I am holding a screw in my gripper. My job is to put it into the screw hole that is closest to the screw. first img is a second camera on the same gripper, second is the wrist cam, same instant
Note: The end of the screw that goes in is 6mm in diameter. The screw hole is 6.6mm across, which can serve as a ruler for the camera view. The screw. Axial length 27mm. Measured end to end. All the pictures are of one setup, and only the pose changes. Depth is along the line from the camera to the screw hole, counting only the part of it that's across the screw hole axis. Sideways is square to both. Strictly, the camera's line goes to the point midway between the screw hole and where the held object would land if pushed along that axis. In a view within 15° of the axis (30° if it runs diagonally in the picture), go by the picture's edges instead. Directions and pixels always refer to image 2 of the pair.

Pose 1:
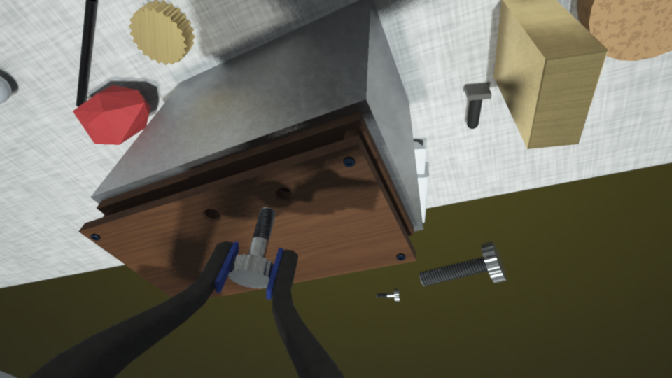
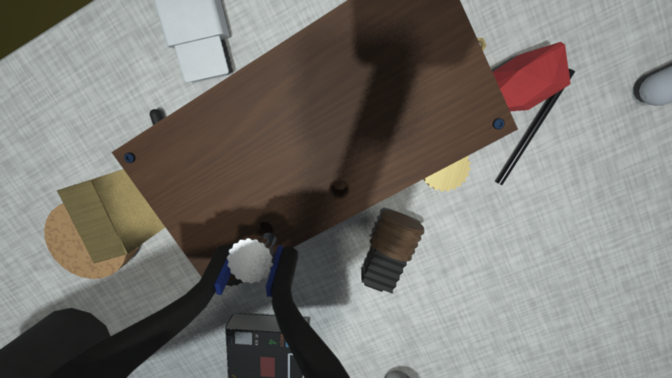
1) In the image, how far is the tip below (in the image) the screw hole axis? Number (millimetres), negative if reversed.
0.2
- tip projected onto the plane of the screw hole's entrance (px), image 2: (274, 230)

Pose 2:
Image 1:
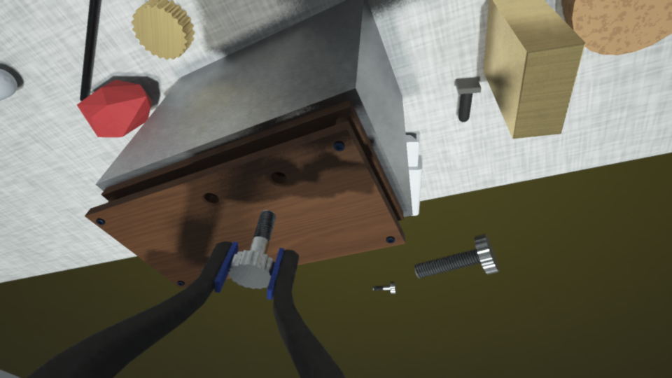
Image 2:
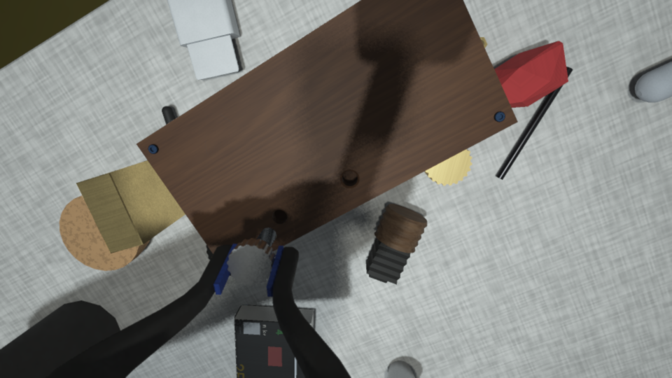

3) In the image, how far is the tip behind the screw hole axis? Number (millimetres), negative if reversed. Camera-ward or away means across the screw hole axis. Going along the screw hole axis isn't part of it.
0.0
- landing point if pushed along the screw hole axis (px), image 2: (279, 217)
